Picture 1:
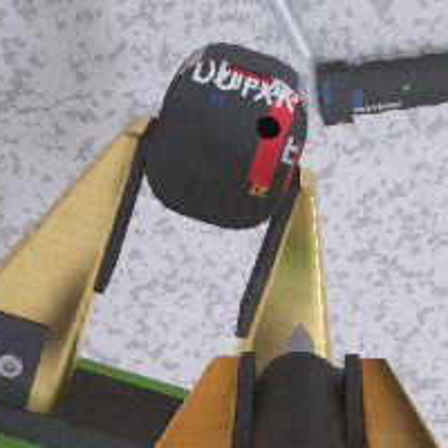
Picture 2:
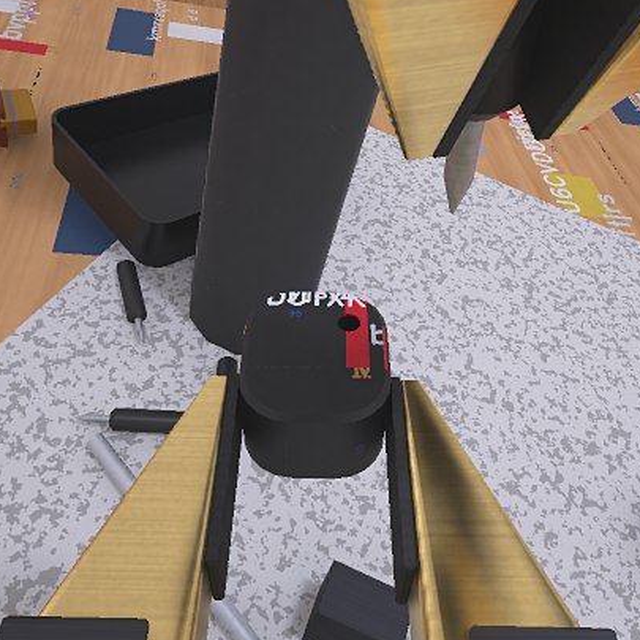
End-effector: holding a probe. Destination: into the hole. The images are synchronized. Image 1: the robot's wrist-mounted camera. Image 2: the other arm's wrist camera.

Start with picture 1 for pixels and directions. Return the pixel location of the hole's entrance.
(268, 128)
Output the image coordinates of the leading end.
(300, 324)
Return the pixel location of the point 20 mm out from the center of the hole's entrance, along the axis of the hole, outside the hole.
(263, 166)
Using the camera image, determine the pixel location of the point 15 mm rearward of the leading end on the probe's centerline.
(299, 384)
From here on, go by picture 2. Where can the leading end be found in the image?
(452, 212)
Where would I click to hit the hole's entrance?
(348, 322)
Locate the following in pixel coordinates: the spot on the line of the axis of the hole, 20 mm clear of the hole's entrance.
(354, 230)
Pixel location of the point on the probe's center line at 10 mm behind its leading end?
(464, 141)
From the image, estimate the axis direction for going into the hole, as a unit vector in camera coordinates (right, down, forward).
[-0.02, 0.76, 0.65]
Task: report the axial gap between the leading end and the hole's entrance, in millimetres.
35
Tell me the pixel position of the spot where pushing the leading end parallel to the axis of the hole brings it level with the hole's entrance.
(419, 393)
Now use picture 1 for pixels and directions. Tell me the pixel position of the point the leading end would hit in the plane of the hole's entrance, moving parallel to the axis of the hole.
(302, 226)
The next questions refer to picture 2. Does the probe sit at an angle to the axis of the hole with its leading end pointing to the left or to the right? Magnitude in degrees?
0°
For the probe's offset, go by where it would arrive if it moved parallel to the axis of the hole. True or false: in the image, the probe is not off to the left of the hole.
True
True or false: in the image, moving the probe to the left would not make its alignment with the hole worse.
True
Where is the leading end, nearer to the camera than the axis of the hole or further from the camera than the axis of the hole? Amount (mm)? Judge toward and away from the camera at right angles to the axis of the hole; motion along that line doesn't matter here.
13 mm nearer
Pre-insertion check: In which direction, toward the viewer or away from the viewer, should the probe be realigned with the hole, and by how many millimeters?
Away from the viewer, 13 mm
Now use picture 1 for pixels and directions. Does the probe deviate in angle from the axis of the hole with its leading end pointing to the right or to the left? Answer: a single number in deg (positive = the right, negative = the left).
0
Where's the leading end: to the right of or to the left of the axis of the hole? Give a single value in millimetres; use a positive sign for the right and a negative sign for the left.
6
